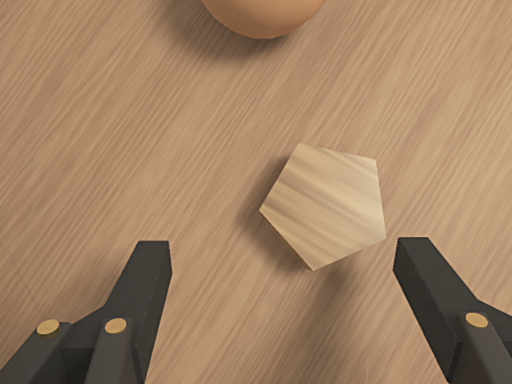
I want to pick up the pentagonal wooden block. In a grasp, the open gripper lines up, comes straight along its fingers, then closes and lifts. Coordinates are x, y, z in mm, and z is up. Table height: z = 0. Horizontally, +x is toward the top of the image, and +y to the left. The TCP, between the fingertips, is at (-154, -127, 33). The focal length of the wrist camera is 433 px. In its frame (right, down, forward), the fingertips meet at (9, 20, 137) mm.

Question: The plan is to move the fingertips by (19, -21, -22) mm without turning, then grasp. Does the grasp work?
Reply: Yes.

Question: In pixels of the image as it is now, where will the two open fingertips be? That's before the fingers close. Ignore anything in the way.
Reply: (239, 205) and (428, 203)

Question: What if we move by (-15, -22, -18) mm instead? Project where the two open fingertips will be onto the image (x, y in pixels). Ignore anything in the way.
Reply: (240, 300) and (441, 297)
